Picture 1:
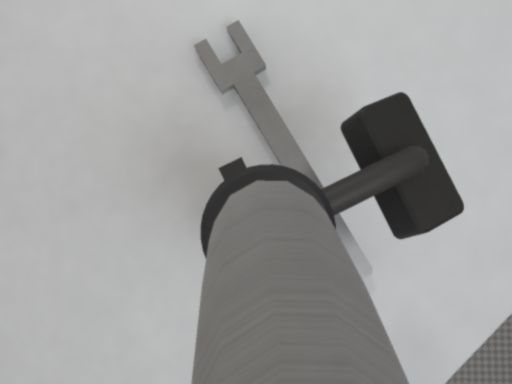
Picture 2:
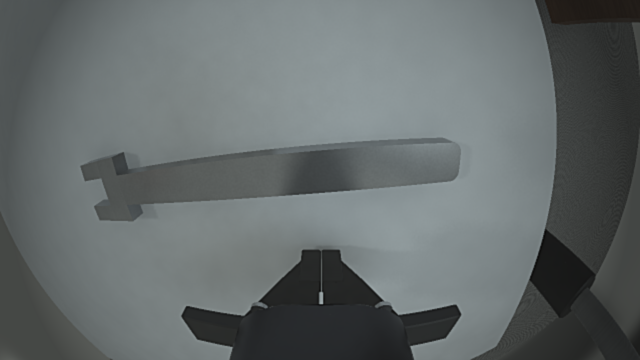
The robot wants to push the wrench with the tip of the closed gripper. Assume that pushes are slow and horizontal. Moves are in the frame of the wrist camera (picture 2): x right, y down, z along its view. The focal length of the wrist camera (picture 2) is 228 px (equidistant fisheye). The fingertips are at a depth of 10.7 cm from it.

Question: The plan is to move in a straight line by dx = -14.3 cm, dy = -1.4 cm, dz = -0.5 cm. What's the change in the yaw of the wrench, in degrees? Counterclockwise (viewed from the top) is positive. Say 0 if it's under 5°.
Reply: 0
